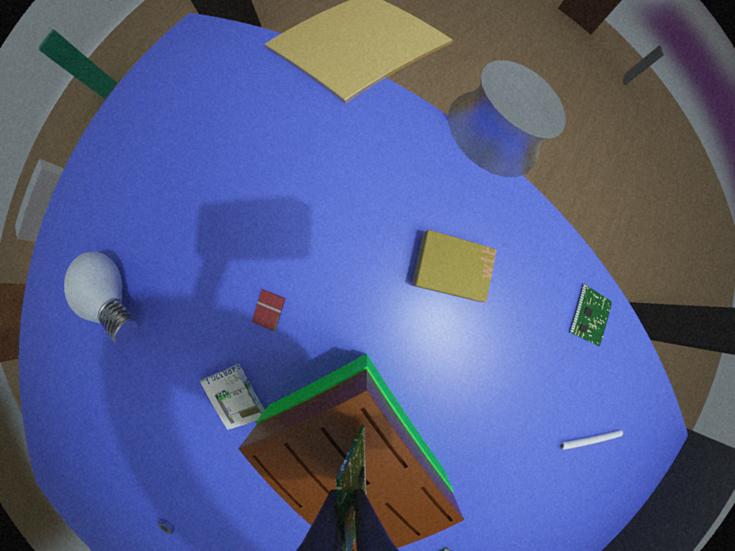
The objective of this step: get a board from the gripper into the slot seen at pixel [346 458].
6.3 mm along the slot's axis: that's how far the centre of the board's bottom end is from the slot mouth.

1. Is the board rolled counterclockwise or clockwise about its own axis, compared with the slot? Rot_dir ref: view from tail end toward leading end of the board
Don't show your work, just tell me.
Clockwise
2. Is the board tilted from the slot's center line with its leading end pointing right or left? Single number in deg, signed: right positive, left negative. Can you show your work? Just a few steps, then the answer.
Leading end at (363, 464)
30 mm back along its center line: (351, 500)
If it were straight, that would be at (363, 509)
The difference has a component of 12.8 px left
At about 2.8 px/mm, that's 12.8 / 2.8 = 4.6 mm
Its tail end leans asin(4.6 / 30) = 9° that way, so its leading end points right
=> 9
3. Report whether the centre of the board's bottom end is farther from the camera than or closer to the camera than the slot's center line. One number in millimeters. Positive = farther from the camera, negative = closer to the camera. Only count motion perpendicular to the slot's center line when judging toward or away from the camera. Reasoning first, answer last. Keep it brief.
Leading end at (363, 464), slot at (346, 458)
Gap along the axis ≈ 6.3 mm
Pushed straight in, it lands at (363, 456)
Its miss has a component of 3.3 px closer to the camera
Scale that way ≈ 1.56 px/mm
Offset = 3.3 / 1.56 = 2.1 mm
=> -2.1
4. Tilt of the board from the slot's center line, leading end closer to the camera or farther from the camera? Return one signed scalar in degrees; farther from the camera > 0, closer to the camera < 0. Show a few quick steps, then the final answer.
Leading end at (363, 464)
30 mm back along its center line: (351, 500)
If it were straight, that would be at (363, 509)
The difference has a component of 7.2 px closer to the camera
At about 1.68 px/mm, that's 7.2 / 1.68 = 4.3 mm
Its tail end leans asin(4.3 / 30) = 8° that way, so its leading end points farther from the camera
=> 8
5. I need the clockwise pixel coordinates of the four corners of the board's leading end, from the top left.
(361, 425), (364, 425), (366, 497), (363, 497)
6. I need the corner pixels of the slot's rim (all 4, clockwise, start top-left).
(319, 428), (323, 426), (370, 483), (367, 485)
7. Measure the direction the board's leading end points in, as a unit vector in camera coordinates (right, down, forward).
[0.13, 0.18, 0.97]
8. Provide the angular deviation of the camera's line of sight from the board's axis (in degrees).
31 degrees
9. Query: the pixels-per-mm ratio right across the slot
2.1
